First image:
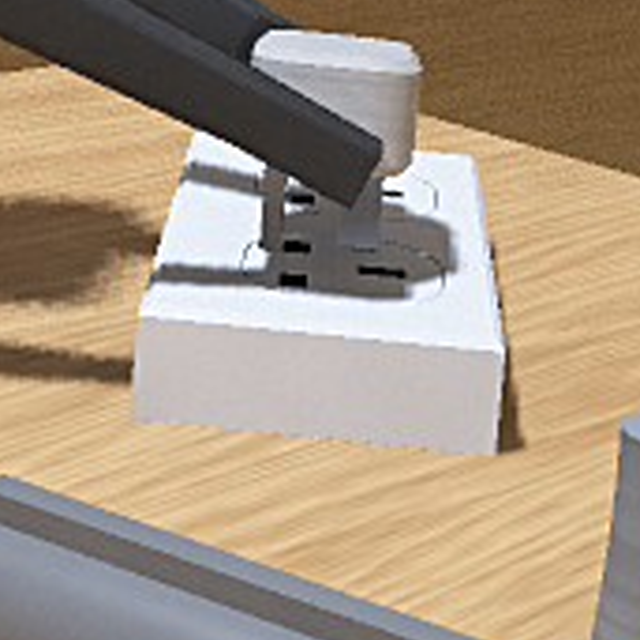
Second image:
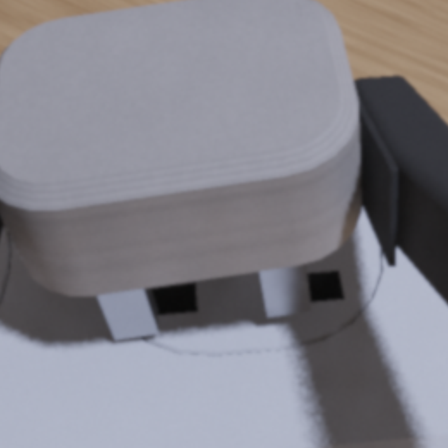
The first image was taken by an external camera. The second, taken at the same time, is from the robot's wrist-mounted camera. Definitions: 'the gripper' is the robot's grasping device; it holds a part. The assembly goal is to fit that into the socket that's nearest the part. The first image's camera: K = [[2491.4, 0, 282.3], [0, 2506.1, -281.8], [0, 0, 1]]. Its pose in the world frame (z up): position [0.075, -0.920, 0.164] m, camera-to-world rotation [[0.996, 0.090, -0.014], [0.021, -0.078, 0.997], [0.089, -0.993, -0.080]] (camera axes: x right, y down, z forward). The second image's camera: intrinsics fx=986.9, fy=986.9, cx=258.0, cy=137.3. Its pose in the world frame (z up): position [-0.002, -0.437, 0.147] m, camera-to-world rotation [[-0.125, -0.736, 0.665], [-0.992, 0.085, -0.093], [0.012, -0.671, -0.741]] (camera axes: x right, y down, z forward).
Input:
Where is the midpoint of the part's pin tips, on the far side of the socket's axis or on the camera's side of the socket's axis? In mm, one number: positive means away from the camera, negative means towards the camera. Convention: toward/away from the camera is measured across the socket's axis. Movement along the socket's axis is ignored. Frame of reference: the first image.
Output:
5
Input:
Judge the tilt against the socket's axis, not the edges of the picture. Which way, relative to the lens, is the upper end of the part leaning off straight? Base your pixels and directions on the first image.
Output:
Away from the lens
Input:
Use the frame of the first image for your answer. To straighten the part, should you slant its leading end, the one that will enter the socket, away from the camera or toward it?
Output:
away
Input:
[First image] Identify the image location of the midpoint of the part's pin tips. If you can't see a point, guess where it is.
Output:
[319, 244]
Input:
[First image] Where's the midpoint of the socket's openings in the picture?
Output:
[343, 268]
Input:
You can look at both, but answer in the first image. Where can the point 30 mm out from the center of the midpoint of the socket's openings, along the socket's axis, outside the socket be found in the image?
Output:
[357, 115]
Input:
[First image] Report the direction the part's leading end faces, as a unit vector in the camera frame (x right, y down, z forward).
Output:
[-0.10, 0.99, -0.03]
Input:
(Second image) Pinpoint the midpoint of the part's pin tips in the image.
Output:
[207, 261]
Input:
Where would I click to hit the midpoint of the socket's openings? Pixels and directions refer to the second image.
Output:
[238, 241]
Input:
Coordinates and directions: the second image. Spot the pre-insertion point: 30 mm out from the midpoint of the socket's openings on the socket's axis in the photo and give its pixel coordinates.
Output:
[238, 109]
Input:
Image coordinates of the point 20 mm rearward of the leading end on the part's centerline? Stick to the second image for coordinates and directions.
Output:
[187, 177]
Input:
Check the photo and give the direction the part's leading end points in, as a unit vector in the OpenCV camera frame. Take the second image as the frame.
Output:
[0.10, 0.66, 0.74]
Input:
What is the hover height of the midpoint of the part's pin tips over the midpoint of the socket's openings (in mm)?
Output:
3
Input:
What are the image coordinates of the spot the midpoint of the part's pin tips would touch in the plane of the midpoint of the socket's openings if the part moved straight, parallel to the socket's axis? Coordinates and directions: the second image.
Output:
[208, 271]
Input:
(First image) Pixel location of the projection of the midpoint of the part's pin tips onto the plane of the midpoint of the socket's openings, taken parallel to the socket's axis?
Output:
[317, 257]
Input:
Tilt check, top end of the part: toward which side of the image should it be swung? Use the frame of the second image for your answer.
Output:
Right
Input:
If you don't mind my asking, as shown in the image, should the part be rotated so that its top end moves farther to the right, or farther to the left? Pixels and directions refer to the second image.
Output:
Its top end should move 7° farther to the right.
